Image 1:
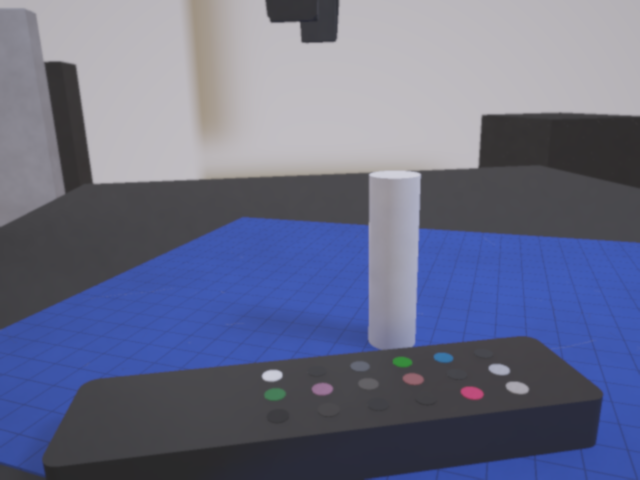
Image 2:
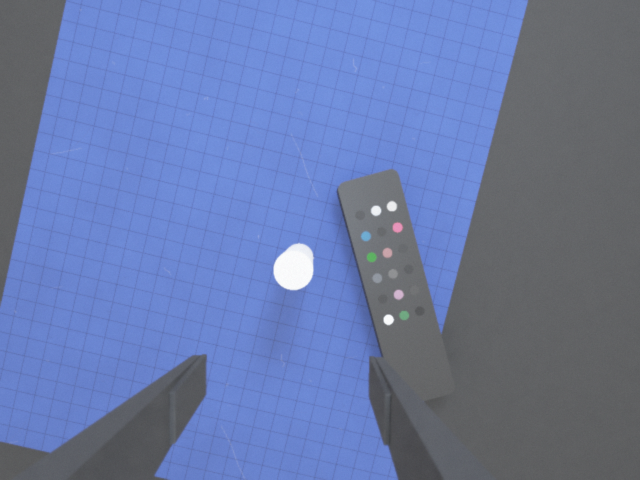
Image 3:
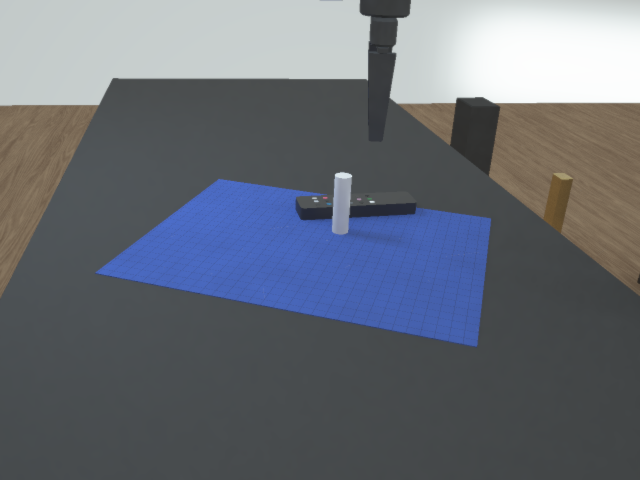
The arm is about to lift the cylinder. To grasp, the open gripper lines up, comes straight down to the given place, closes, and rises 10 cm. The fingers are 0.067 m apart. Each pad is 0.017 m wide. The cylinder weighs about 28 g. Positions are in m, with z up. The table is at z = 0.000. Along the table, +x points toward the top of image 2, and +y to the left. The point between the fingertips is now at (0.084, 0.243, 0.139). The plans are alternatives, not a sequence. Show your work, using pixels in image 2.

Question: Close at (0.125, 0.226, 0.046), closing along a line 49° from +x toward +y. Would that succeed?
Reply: Open fingertips: (284, 222) and (361, 289)
Their height above the table: 0.046 m
Way in: clear.
The fingers overlap it by 0.034 m from their tips.
They only catch its edge, so the first finger pushes it aside.
Answer: No.

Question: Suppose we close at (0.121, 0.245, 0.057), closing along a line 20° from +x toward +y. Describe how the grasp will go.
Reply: Open fingertips: (275, 213) and (311, 313)
Their height above the table: 0.057 m
Way in: clear.
The fingers overlap it by 0.023 m from their tips.
Width at the pads: 0.022 m
Once gripped, the pads press on it head-on.
Weight: about 28 g
Center of mass: (296, 263), 0.001 m horizontally from the middle of where it's gripped
The pads can hold that.
Answer: It's held firmly, and lifts cleanly.

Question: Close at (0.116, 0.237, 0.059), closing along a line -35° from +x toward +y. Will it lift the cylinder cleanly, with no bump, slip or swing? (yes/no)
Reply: Open fingertips: (275, 317) and (336, 229)
Their height above the table: 0.059 m
Way in: clear.
The fingers overlap it by 0.021 m from their tips.
Width at the pads: 0.021 m
Once gripped, the pads press on it head-on.
Weight: about 28 g
Center of mass: (296, 263), 0.006 m horizontally from the middle of where it's gripped
The pads can hold that.
Answer: yes
